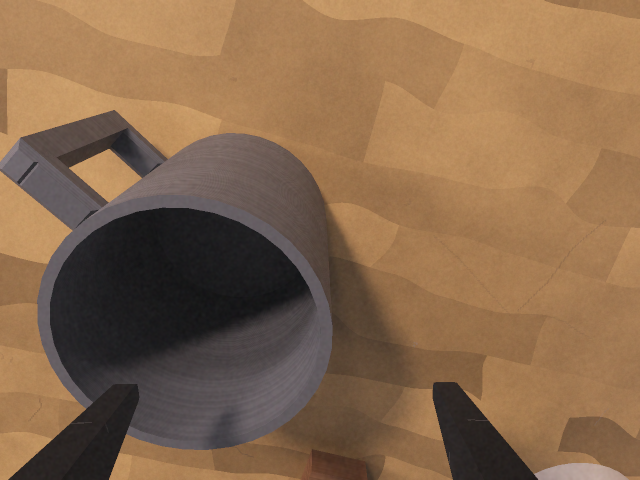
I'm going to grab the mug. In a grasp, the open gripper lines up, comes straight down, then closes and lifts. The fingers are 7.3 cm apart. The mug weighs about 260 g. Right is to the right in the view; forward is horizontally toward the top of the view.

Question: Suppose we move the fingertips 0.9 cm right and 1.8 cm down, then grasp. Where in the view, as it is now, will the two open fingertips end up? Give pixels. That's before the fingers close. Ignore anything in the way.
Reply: [192, 348] and [451, 346]

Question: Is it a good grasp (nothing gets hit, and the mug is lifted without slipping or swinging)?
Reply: No.
